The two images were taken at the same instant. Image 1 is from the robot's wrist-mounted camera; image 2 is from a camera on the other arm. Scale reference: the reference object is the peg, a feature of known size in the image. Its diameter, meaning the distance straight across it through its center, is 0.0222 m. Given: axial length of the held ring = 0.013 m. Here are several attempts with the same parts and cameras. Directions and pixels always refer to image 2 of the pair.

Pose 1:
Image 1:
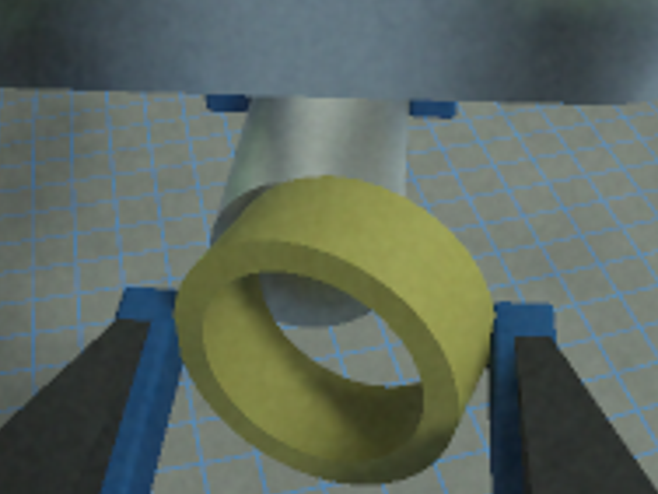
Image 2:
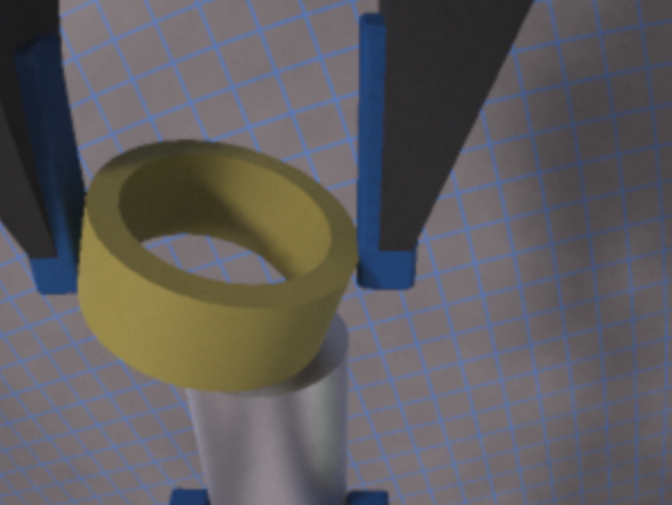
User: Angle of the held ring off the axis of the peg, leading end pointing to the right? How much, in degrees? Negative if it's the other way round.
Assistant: -17.3
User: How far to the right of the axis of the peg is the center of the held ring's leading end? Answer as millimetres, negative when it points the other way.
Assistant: -7
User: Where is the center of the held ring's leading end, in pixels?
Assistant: (204, 295)
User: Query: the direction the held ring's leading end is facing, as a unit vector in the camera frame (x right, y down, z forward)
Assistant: [-0.32, 0.65, 0.69]

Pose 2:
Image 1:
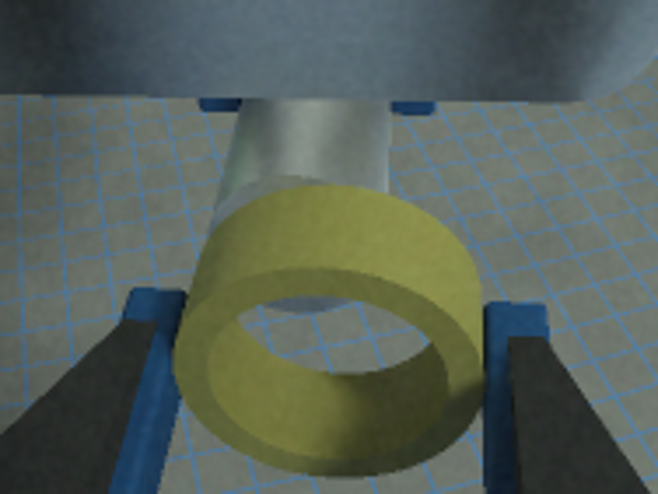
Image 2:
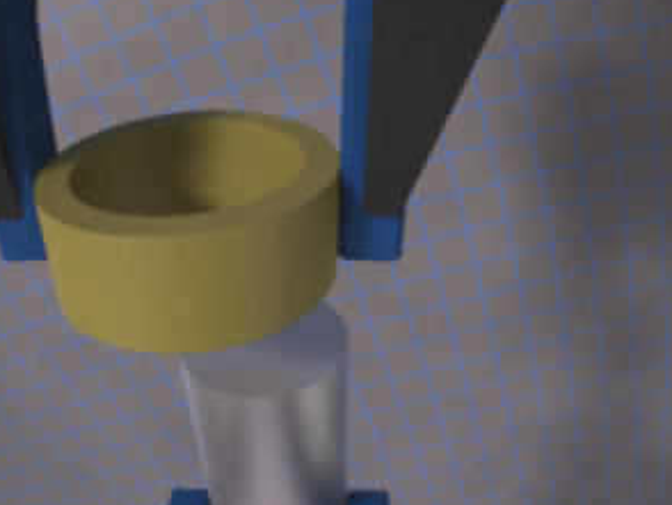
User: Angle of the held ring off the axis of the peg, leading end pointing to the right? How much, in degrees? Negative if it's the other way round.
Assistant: -1.6
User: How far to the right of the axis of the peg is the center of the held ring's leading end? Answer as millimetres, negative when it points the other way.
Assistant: -7
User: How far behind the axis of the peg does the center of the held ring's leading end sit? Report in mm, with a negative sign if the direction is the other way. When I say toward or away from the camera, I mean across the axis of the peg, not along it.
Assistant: -4
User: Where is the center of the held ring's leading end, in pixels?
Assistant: (196, 266)
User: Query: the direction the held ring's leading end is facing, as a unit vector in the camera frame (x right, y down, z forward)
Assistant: [-0.03, 0.75, 0.66]

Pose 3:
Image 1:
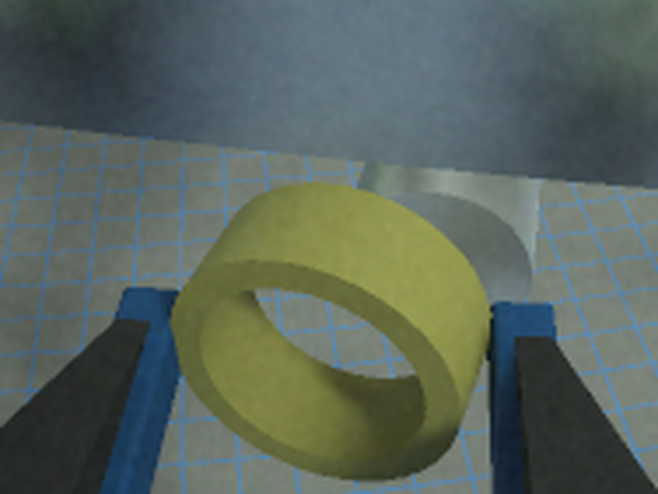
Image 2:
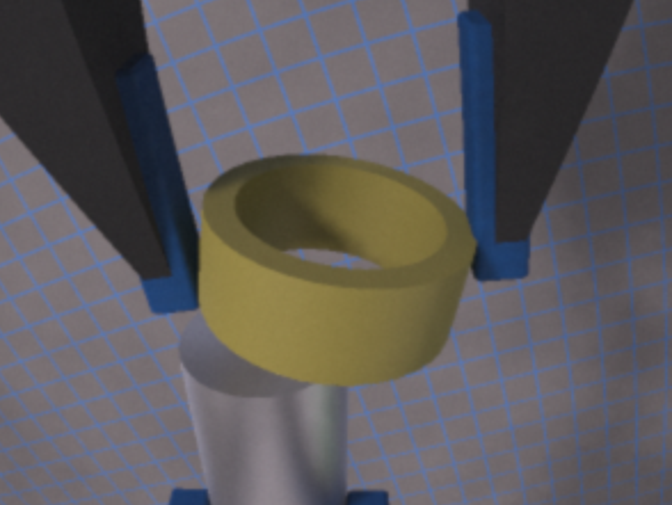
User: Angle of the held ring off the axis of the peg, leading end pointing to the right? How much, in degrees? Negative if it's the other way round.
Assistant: -8.3
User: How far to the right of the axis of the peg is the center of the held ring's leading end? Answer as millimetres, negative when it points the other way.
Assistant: 8
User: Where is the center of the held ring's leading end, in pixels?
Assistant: (326, 301)
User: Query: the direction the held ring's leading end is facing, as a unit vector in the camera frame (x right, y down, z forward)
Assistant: [-0.14, 0.74, 0.66]

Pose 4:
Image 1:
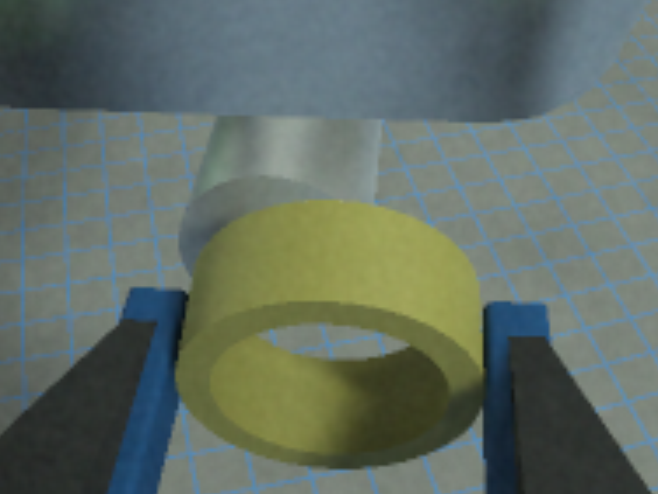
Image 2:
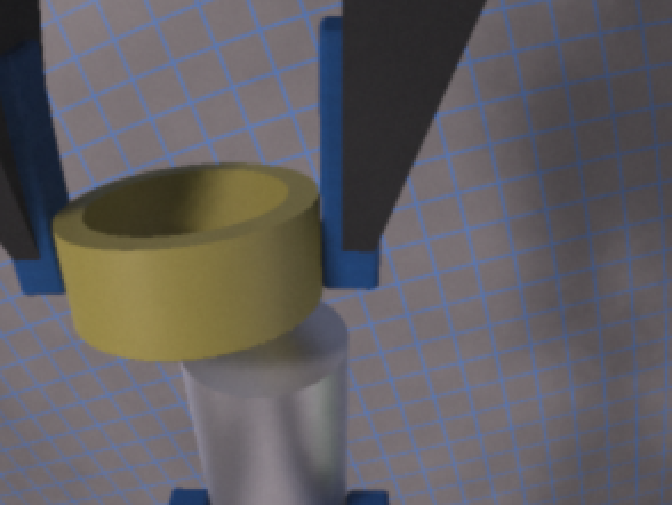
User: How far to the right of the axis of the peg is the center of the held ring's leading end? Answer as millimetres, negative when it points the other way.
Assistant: -8
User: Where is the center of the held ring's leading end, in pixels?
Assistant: (197, 296)
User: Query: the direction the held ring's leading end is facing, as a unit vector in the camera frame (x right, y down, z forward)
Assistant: [0.03, 0.84, 0.55]

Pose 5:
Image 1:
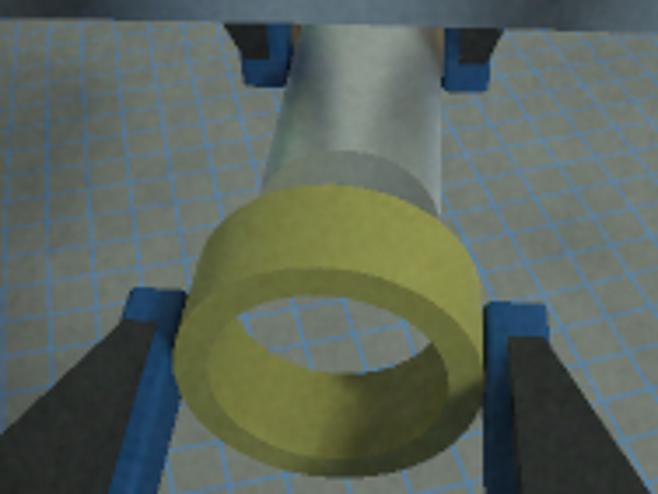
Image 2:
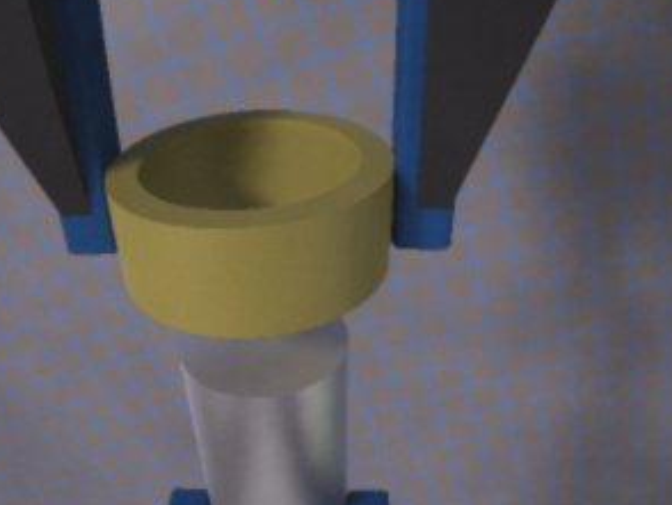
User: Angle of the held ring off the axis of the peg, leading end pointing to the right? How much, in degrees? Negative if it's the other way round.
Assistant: 0.0
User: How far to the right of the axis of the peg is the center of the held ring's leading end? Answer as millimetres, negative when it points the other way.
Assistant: 0
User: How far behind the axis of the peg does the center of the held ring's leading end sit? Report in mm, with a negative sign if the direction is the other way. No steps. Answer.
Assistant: 0
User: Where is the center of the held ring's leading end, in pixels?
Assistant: (256, 257)
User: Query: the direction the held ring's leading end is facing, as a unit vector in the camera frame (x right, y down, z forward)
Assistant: [0.00, 0.74, 0.67]

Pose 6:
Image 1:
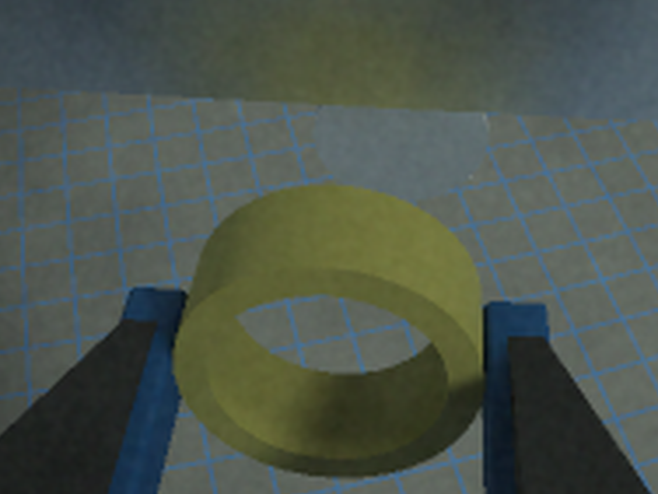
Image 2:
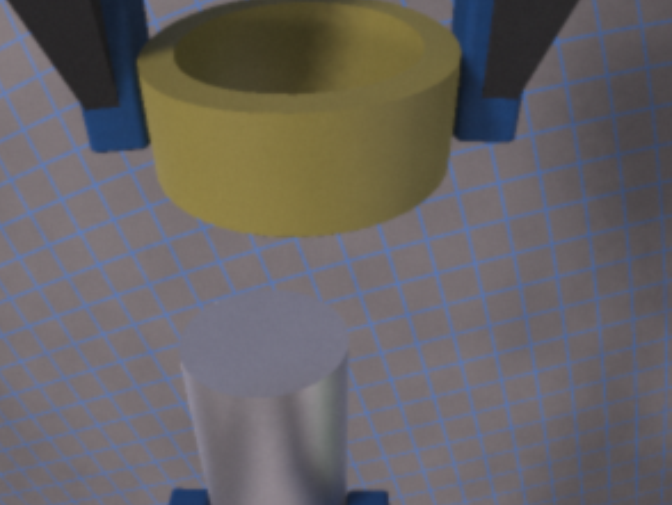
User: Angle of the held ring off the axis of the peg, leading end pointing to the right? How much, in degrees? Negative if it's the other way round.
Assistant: 0.7
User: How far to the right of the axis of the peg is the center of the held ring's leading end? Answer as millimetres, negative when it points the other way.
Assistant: 6
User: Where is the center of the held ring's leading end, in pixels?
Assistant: (302, 150)
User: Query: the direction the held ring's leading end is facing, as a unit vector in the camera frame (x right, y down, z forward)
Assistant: [0.00, 0.64, 0.77]
